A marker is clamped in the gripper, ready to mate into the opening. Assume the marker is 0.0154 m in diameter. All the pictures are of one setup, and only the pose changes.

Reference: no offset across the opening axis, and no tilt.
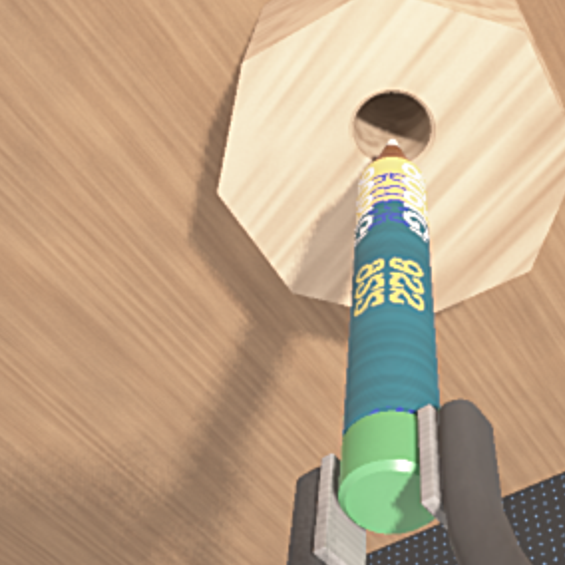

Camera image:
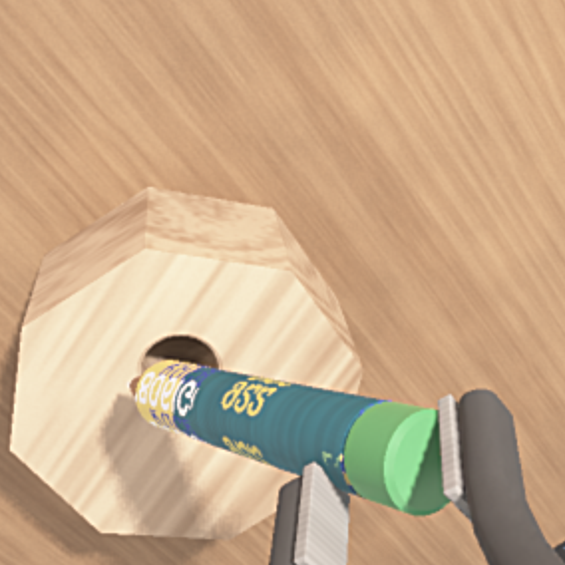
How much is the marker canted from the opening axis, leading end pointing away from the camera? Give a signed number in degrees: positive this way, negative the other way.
25
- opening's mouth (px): [180, 371]

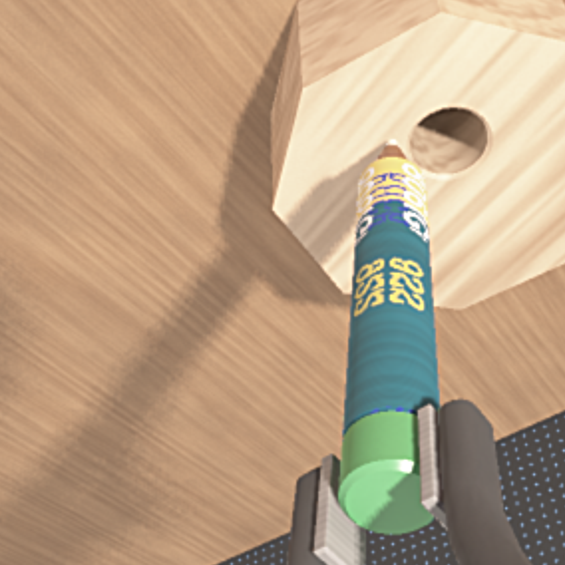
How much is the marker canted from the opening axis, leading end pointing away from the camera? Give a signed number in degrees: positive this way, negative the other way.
10
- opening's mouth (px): [449, 144]

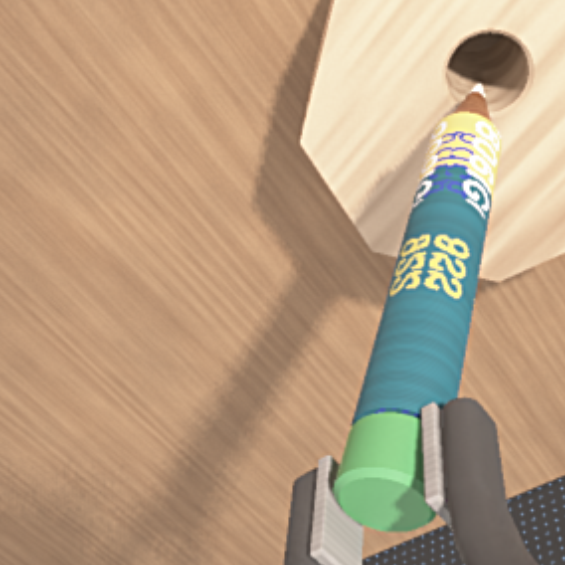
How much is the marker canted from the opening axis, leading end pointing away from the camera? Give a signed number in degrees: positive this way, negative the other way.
-5
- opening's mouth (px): [487, 75]

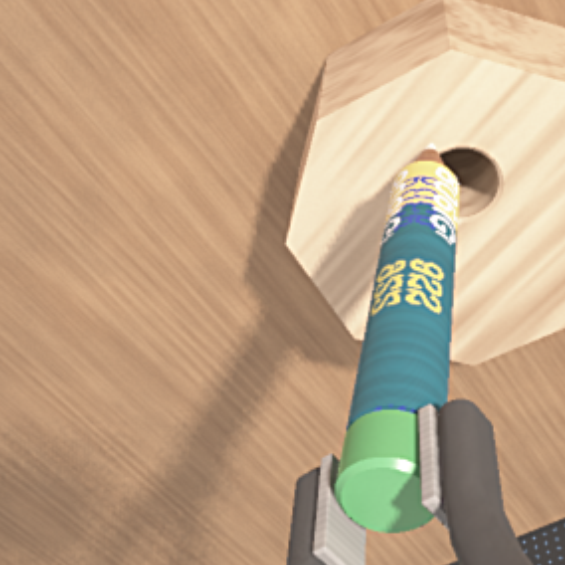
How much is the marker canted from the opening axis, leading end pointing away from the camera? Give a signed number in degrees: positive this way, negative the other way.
1
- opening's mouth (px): [460, 185]
